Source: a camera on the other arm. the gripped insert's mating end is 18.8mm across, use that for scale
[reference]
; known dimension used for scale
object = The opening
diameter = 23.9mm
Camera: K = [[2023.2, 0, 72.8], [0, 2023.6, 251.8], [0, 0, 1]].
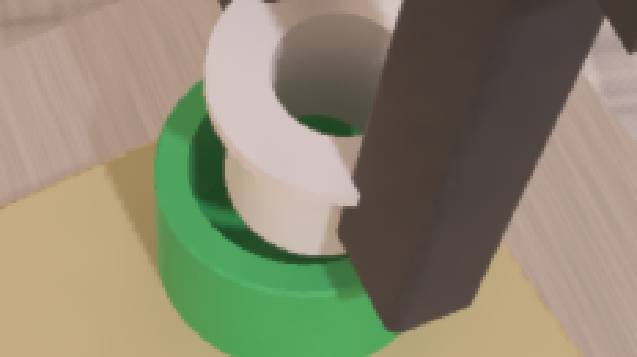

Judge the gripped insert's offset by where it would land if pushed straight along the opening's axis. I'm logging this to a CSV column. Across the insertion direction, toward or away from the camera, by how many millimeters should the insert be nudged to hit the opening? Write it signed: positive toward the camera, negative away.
-2.2
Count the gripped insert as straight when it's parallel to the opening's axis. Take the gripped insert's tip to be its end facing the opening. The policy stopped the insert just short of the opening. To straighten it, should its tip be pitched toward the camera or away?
Its tip should be pitched toward the camera.
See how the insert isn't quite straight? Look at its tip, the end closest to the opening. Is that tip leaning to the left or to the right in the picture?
Left
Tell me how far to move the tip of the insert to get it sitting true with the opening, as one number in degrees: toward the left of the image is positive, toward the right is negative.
-4°
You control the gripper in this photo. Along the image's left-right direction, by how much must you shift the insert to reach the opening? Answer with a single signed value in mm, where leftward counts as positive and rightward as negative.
+1.5 mm
